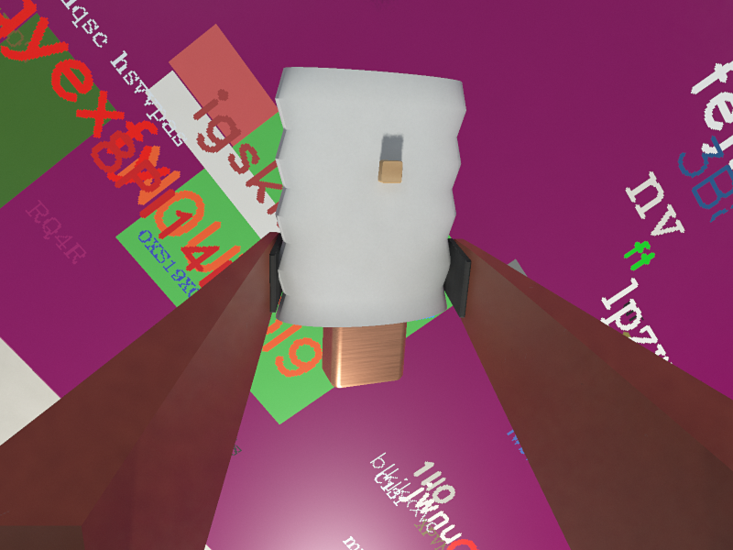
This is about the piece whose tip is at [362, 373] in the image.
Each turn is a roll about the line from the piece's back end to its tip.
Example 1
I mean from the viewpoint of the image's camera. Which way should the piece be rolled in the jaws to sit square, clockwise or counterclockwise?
Clockwise
